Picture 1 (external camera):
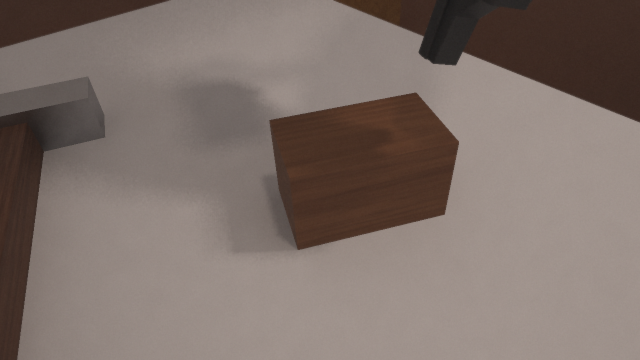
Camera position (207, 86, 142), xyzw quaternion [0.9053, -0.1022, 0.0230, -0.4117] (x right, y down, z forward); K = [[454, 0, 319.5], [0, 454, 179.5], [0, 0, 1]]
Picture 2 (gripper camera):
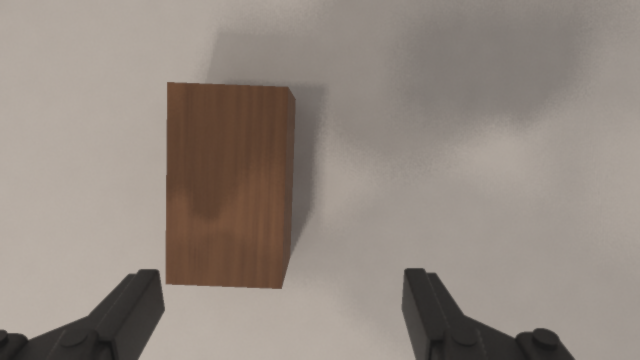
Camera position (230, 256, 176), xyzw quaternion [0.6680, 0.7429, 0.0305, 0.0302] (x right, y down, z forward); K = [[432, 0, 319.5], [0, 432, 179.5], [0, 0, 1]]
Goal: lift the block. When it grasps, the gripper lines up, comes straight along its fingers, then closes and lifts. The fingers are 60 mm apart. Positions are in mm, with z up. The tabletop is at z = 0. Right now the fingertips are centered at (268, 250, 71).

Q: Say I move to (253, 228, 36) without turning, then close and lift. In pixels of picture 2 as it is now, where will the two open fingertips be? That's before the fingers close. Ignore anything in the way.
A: (139, 202) and (322, 201)

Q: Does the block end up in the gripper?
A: Yes
